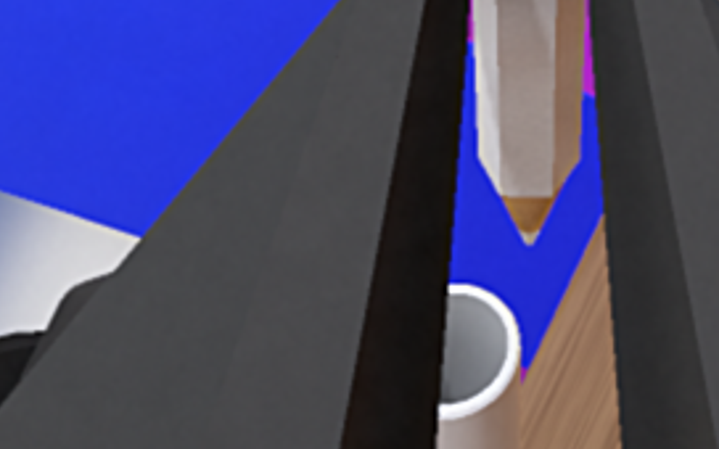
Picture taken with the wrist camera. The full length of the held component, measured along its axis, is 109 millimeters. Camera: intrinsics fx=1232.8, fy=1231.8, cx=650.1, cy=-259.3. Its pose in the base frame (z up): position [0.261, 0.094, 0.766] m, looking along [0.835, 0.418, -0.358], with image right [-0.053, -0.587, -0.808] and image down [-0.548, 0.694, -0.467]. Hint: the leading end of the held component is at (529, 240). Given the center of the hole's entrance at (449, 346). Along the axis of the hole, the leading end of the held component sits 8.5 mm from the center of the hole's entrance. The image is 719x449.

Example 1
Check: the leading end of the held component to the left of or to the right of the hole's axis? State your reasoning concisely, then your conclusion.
Leading end at (529, 240), hole at (449, 346)
Gap along the axis ≈ 8.5 mm
Pushed straight in, it lands at (529, 284)
Its miss has a component of 81.4 px to the right
Scale that way ≈ 8.86 px/mm
Offset = 81.4 / 8.86 = 9.2 mm
Answer: Right
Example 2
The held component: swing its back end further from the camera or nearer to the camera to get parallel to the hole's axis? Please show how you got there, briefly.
If it were straight, the held component would be seen about 35° from end-on
It's seen about 33° from end-on
Its back end leans 35 - 33 = 2° nearer to the camera, so its leading end points further from the camera
Answer: Further
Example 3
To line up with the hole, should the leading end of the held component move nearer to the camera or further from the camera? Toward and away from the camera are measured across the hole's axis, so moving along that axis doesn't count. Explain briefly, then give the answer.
Leading end at (529, 240), hole at (449, 346)
Gap along the axis ≈ 8.5 mm
Pushed straight in, it lands at (529, 284)
Its miss has a component of 54.7 px further from the camera
Scale that way ≈ 8.16 px/mm
Offset = 54.7 / 8.16 = 6.7 mm
Answer: Nearer
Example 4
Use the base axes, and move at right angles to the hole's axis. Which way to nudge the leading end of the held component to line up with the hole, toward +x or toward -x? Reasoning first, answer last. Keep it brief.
Move to the right ≈ -9.2 mm, along [0.08, -0.54, -0.84]
Move further from the camera ≈ -6.7 mm, along [1.00, 0.04, 0.07]
x: -9.2 × 0.08 + -6.7 × 1.0 = -7.4 mm
Answer: -x
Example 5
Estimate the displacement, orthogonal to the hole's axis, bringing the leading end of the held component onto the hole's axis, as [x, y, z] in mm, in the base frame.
[-7.4, 4.7, 7.2]
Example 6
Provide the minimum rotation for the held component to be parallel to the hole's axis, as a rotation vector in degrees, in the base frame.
[0, 1, 2]
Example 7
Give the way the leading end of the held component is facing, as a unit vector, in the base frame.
[0.03, 0.84, -0.54]
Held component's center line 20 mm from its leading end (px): (529, 127)
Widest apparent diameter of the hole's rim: 122 px
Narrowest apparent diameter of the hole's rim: 108 px
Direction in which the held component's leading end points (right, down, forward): [-0.06, 0.82, 0.57]
